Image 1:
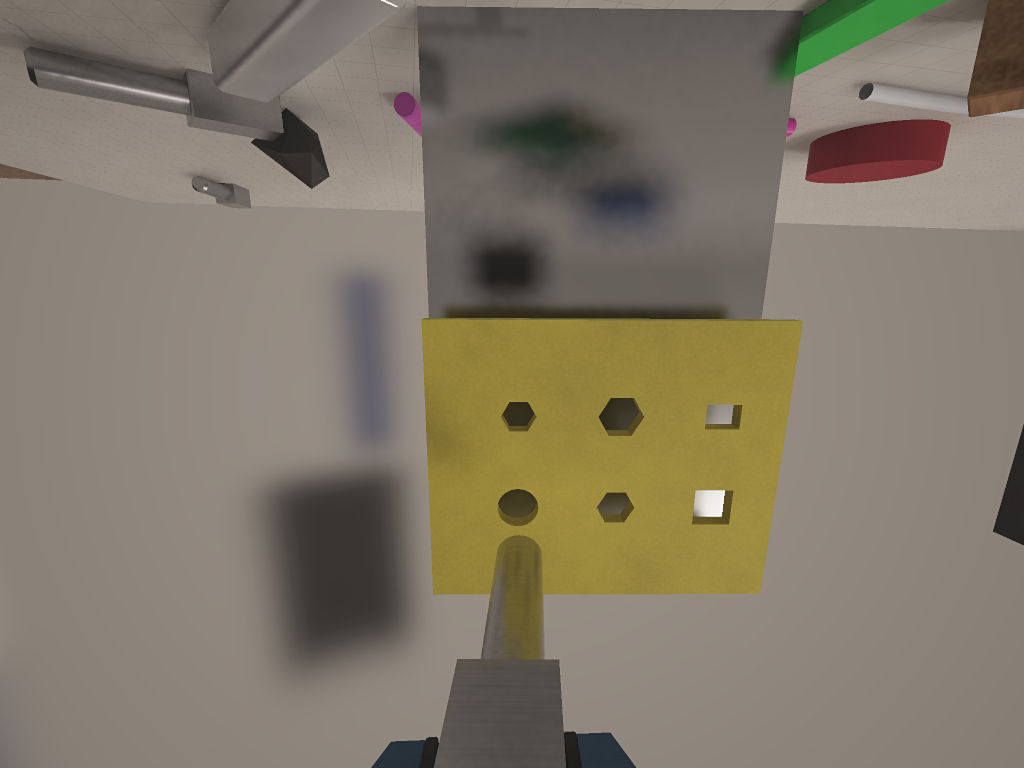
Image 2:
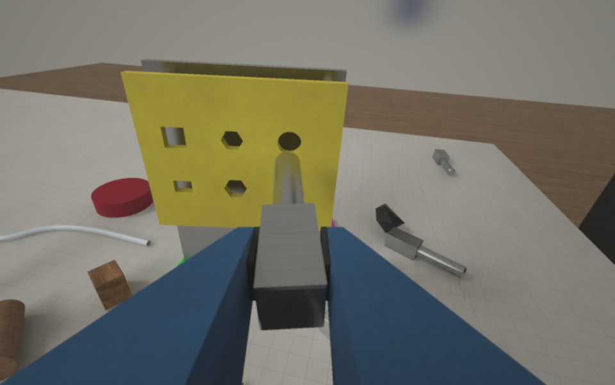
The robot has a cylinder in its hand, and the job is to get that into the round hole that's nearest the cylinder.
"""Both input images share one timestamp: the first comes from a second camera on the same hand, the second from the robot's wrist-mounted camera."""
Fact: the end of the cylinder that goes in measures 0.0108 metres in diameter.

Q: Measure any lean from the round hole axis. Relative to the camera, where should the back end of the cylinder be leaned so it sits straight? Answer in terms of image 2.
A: Toward the camera
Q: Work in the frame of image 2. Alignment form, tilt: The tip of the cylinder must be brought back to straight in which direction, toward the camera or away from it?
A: The tip must be brought back 2° away from the camera.
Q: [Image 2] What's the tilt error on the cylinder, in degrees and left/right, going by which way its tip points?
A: 4° left
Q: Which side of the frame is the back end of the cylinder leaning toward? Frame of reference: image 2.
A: Right
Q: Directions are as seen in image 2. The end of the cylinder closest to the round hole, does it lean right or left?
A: It leans left.
